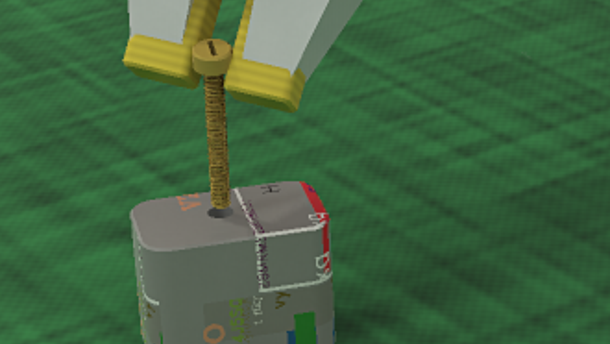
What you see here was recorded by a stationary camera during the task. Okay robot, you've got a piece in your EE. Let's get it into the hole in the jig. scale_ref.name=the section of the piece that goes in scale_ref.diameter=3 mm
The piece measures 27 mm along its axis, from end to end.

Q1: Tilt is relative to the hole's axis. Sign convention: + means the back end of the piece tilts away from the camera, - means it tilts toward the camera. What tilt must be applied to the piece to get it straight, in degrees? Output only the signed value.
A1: +11
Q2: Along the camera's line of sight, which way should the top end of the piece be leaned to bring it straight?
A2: Away from the camera
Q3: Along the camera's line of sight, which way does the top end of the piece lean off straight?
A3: Toward the camera
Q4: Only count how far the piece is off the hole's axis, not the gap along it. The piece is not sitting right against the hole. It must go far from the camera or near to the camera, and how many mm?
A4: Far from the camera, by 1.3 mm.
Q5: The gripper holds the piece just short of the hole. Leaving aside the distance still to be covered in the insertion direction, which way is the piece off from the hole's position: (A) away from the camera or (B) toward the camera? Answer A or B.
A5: B
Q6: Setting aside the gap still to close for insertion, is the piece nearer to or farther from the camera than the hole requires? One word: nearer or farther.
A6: nearer
